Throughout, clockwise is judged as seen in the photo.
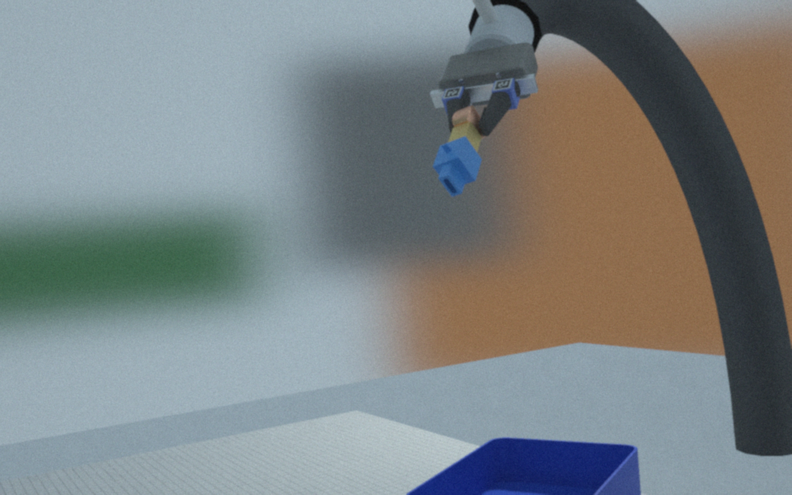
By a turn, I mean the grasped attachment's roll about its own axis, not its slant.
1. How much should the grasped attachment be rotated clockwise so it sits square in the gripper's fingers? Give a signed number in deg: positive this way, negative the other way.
14.1

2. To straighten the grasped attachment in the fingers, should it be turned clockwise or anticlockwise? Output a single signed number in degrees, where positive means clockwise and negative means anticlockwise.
14.1
